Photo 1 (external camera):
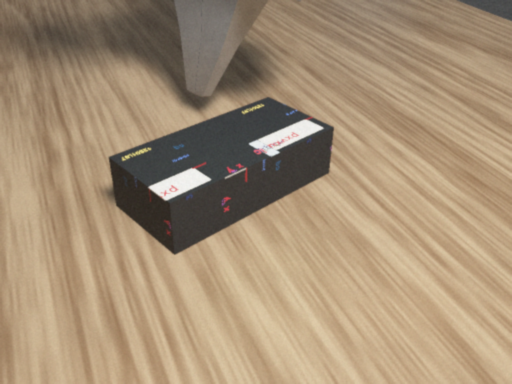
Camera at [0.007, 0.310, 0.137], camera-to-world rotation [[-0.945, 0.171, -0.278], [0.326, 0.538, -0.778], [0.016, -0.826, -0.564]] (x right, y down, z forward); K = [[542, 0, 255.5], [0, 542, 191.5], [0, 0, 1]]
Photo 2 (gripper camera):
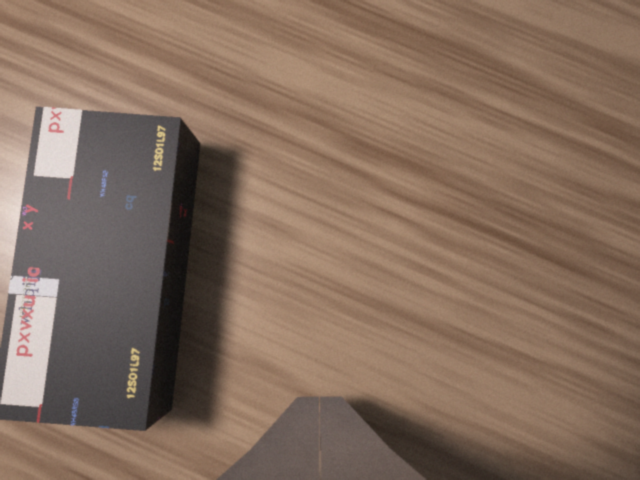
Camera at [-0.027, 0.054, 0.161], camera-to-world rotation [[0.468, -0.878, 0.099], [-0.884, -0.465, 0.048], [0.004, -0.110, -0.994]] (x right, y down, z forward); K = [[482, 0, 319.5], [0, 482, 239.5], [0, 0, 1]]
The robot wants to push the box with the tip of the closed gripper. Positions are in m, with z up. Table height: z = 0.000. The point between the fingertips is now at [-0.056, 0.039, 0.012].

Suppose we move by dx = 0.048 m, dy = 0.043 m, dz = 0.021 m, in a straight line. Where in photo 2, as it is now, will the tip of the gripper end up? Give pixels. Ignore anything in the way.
[261, 183]

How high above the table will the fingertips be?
0.033 m

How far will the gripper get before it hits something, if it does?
All the way

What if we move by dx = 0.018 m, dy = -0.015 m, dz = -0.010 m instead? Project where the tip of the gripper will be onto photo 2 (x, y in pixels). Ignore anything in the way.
[385, 367]

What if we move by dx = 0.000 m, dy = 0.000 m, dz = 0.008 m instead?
[318, 412]
